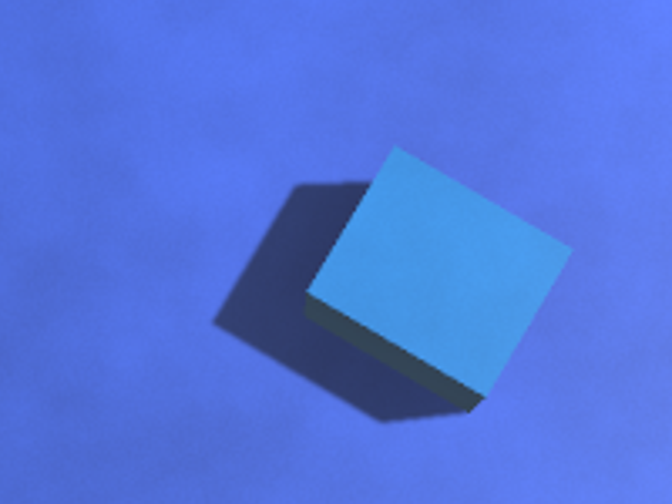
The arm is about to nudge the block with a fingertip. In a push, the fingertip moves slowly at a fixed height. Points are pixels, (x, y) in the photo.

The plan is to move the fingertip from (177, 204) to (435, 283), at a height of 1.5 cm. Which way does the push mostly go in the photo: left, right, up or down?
right

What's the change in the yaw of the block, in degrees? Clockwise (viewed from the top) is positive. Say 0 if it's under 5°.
0
